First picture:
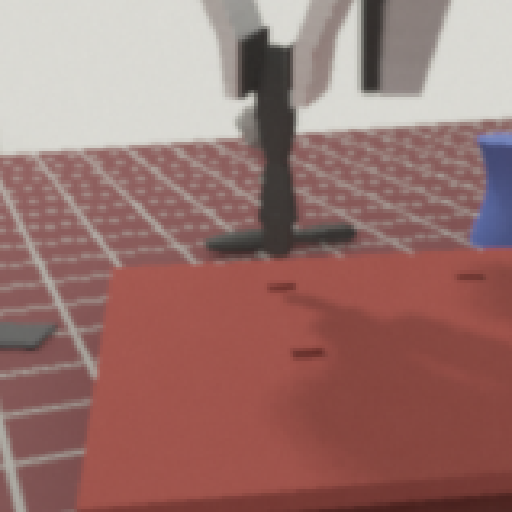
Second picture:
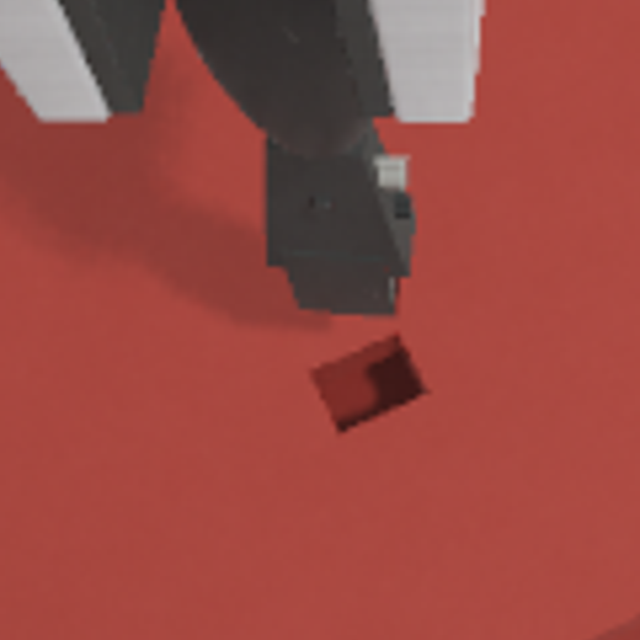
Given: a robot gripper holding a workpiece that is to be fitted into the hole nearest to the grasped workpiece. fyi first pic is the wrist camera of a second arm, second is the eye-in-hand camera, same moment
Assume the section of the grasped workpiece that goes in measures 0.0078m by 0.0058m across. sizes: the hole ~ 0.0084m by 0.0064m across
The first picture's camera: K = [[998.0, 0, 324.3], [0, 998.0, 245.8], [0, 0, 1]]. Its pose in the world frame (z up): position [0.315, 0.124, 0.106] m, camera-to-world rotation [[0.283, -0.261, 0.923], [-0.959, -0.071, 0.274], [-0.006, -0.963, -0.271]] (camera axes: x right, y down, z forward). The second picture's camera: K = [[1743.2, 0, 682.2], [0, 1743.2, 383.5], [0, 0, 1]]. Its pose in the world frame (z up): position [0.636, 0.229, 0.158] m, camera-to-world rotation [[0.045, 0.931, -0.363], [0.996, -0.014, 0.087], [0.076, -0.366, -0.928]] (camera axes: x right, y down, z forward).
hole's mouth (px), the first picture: x=282, y=287
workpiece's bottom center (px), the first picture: x=279, y=257
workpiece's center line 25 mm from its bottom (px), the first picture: x=277, y=172
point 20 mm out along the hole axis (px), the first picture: x=281, y=221
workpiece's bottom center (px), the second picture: x=356, y=298
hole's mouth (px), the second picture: x=368, y=382
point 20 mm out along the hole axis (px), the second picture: x=344, y=286
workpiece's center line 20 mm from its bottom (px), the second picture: x=328, y=184
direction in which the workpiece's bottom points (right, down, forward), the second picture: [-0.08, 0.37, 0.93]
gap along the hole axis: 10.1 mm
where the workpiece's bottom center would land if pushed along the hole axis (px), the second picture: x=367, y=345
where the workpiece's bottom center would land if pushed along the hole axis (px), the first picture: x=279, y=290
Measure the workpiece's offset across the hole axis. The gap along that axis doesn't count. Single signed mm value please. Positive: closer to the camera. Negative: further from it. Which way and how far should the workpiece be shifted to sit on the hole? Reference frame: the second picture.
3.4
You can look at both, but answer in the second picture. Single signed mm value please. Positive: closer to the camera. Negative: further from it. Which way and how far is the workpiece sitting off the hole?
-3.4
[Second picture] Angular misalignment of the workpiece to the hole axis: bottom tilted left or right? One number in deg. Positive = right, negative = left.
0.0
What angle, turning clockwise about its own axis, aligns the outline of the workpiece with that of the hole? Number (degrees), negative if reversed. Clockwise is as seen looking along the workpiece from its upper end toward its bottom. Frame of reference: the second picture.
-31.3
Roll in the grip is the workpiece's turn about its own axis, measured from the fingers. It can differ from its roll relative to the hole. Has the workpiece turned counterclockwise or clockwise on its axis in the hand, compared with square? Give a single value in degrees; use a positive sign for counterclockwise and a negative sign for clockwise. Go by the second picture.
-2.4
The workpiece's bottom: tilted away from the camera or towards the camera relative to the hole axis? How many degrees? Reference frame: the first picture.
0.0°
